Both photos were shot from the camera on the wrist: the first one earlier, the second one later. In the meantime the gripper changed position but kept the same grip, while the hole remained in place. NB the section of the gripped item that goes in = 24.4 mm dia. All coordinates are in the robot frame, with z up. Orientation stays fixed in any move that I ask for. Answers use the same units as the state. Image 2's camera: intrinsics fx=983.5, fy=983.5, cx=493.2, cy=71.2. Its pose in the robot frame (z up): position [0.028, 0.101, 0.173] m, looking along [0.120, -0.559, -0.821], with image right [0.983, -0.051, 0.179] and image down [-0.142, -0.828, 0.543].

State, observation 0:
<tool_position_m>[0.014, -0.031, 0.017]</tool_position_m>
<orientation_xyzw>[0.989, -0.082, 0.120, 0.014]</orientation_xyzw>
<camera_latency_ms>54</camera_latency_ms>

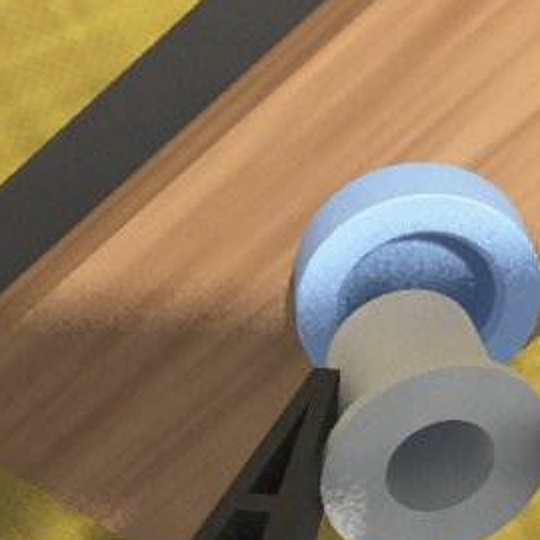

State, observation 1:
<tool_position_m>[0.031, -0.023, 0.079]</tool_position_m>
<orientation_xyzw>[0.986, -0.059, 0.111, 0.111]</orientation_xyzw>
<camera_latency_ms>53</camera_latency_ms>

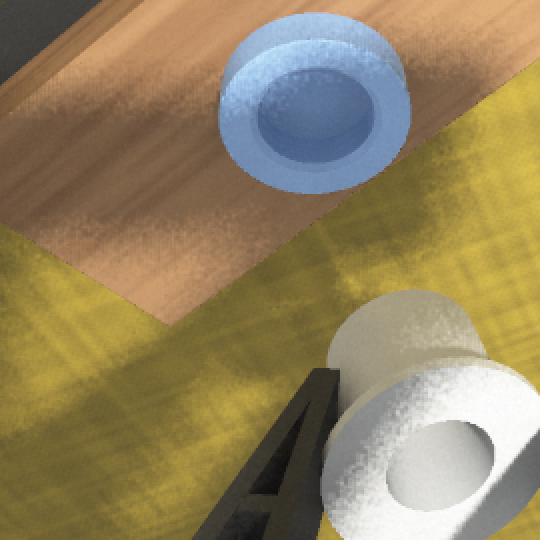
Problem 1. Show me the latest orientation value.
[0.986, -0.059, 0.111, 0.111]

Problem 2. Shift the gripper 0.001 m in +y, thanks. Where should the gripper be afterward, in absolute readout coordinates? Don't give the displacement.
[0.031, -0.022, 0.079]
